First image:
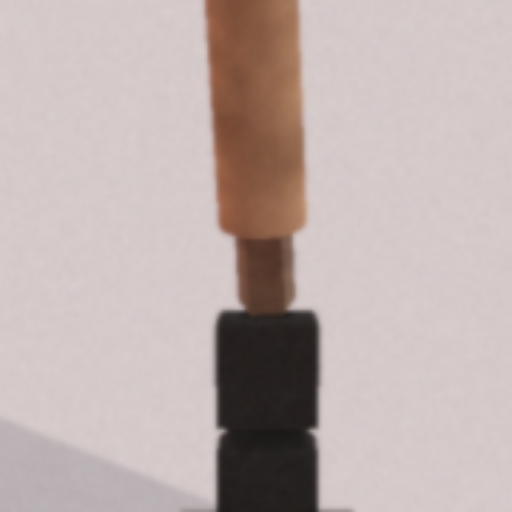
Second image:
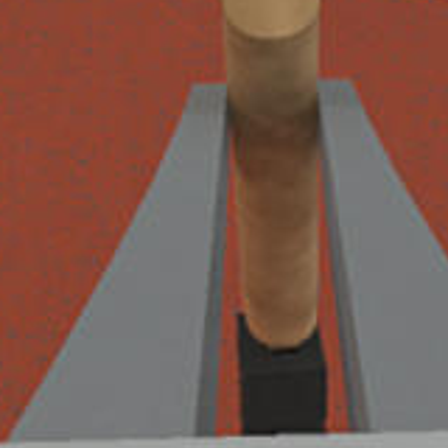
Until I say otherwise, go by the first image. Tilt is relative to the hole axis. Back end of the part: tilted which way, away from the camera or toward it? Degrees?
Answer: Toward the camera, 18°
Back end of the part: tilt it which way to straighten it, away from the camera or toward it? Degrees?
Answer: Away from the camera, 18°
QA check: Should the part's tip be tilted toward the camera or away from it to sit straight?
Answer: The tip should be tilted 18° toward the camera.
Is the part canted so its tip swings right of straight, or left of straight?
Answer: Right
